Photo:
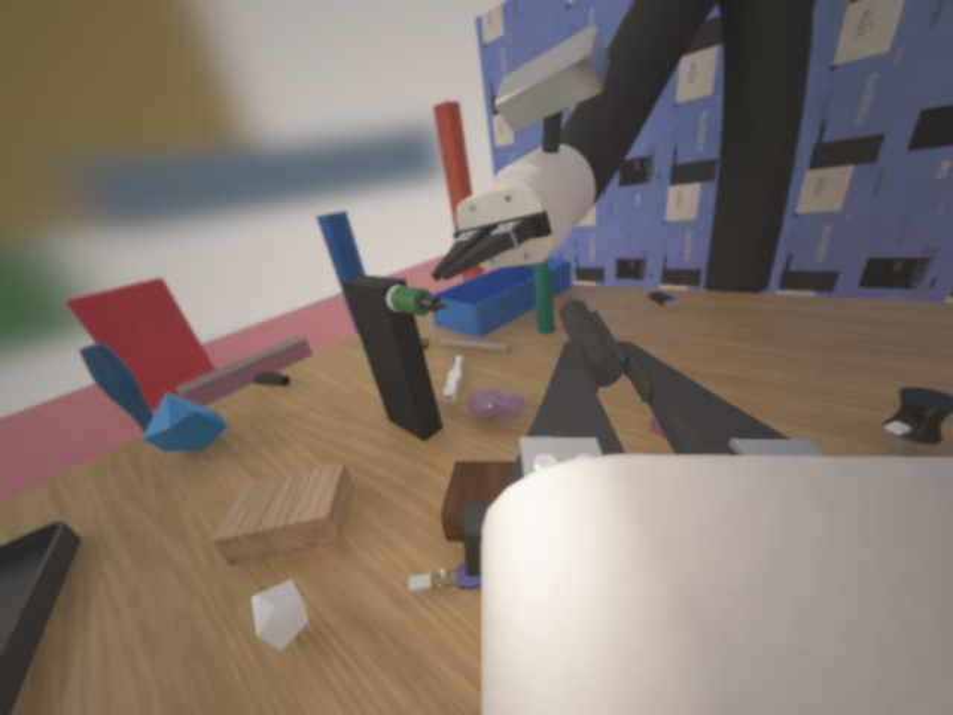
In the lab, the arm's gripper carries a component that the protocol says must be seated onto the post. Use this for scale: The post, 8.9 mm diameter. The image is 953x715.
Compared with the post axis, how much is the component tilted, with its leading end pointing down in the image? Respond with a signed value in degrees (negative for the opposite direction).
-25
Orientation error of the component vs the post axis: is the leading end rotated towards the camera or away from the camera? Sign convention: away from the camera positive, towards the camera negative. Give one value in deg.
44
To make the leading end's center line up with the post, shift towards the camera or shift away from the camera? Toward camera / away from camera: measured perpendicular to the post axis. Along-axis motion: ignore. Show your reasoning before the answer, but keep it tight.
Leading end at [573, 312], post at [445, 306]
Gap along the axis ≈ 69.7 mm
Pushed straight on, it lands at [460, 297]
Its miss has a component of 14.0 px away from the camera
Scale that way ≈ 1.31 px/mm
Offset = 14.0 / 1.31 = 10.7 mm
Answer: towards
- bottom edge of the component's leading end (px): [569, 324]
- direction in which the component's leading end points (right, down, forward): [0.01, -0.55, 0.83]
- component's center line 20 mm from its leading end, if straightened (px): [619, 318]
